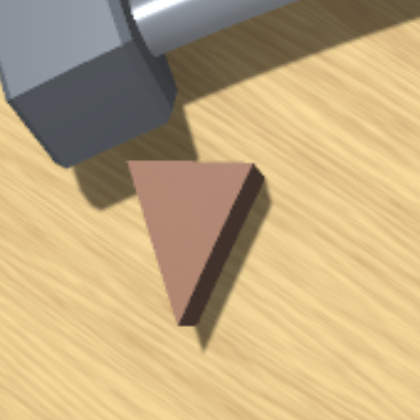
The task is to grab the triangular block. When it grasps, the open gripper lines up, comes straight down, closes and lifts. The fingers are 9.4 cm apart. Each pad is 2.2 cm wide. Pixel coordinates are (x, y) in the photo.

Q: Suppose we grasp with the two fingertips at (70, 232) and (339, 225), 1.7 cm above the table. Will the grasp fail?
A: No.
